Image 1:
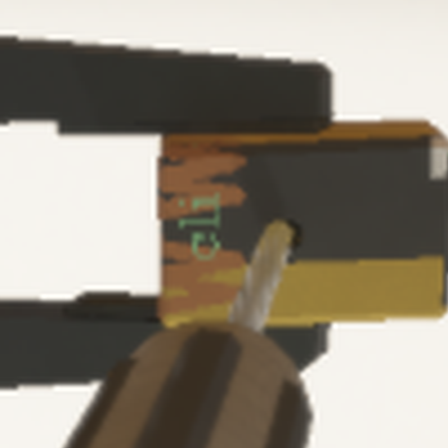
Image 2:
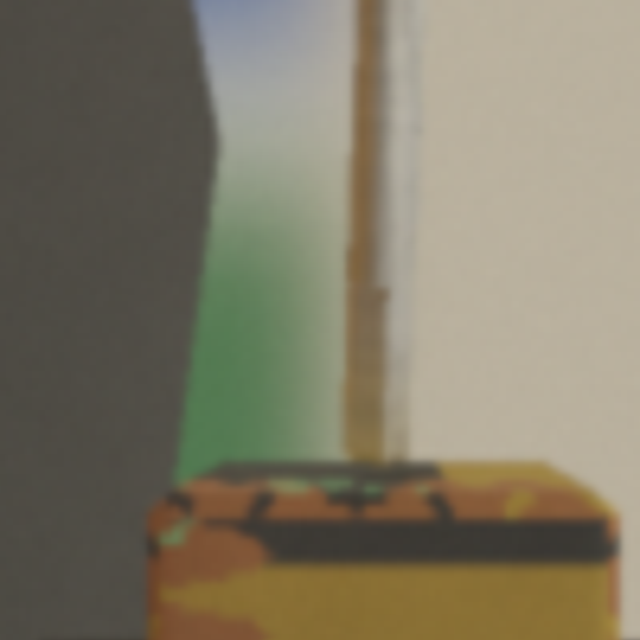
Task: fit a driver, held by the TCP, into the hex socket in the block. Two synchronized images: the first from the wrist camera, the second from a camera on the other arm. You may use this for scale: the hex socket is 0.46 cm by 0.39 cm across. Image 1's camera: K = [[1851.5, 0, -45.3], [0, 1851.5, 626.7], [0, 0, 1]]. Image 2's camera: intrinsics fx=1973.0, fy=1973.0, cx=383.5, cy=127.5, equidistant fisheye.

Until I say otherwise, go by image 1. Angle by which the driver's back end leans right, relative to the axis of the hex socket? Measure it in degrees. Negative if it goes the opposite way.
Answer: -6.7
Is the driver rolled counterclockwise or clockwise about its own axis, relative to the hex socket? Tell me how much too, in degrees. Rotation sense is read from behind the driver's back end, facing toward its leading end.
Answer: Unclear from this view: probably between 27.0° clockwise and 8.0° counterclockwise. A closer look or another angle would help.
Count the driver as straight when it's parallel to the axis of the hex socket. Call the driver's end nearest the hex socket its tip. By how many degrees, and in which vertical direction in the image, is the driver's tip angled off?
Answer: 2.4° up
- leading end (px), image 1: [278, 234]
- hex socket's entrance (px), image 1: [288, 235]
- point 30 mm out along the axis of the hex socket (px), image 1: [300, 277]
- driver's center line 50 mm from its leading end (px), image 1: [242, 328]
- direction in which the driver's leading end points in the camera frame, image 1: [0.23, -0.39, 0.89]
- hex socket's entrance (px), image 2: [380, 475]
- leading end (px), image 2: [374, 458]
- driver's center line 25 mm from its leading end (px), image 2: [390, 19]
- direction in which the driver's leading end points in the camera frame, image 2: [-0.04, 1.00, 0.00]
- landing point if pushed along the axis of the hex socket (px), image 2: [374, 476]
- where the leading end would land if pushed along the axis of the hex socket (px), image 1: [278, 233]
